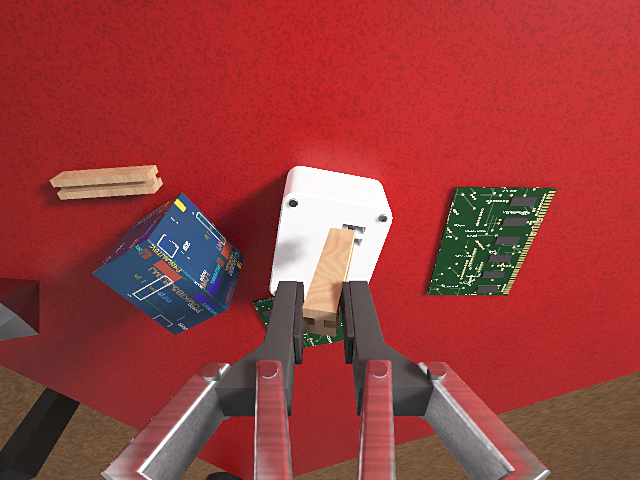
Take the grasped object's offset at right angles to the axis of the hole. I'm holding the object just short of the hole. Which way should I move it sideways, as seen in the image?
Right.

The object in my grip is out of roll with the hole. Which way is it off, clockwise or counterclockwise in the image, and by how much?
Counterclockwise, by 12°.

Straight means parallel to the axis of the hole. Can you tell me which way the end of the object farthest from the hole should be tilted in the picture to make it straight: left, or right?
Right

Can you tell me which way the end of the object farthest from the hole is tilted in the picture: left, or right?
Left

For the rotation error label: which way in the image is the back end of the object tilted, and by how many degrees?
Left, 11°

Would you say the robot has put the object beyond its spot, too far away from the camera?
No

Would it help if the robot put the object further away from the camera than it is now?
Yes

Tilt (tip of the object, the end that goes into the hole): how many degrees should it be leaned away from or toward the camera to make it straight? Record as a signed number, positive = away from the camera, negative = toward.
-4°
